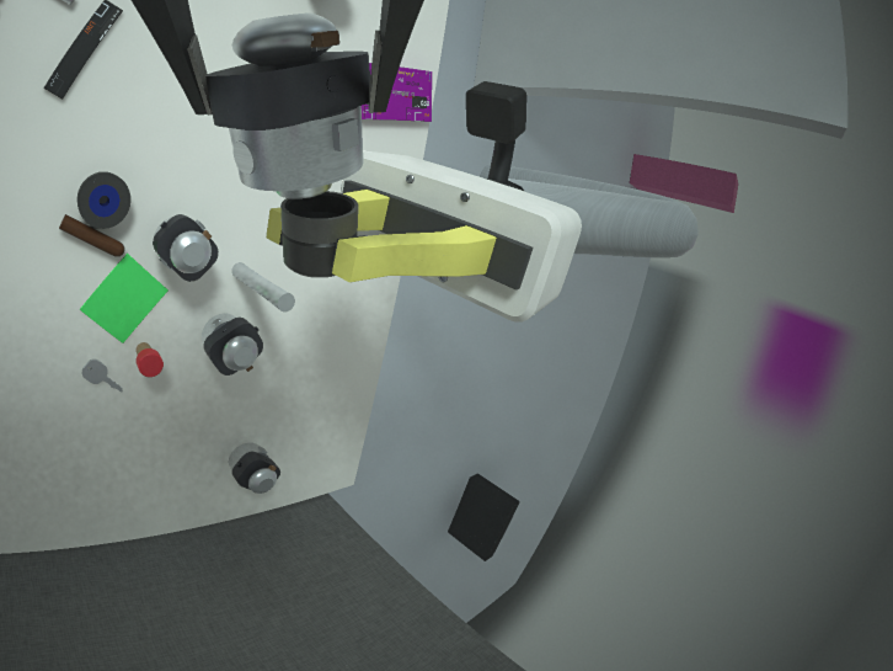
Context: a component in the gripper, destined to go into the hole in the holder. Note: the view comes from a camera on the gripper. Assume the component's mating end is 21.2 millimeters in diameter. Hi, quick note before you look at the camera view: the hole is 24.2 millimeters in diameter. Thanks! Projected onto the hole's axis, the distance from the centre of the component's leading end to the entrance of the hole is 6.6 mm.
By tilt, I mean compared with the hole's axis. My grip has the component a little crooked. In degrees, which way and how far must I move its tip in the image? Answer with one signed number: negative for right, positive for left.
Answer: 6.3°
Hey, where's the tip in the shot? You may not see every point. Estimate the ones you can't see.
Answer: (304, 187)
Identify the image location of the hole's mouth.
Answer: (319, 204)
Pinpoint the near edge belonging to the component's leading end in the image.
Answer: (303, 198)
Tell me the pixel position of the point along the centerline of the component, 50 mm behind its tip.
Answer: (286, 50)
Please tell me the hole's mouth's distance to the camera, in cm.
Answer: 16.5 cm
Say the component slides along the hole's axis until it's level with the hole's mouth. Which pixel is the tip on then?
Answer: (304, 204)
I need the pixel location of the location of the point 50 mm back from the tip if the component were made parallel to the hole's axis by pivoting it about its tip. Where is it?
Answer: (303, 49)
